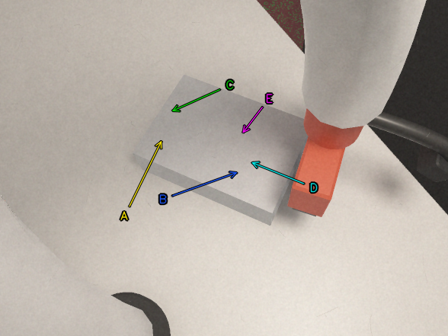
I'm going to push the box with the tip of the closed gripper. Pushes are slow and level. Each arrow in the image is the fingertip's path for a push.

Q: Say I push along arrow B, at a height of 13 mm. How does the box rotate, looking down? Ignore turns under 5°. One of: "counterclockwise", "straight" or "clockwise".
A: counterclockwise

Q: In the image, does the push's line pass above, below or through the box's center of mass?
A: Below it
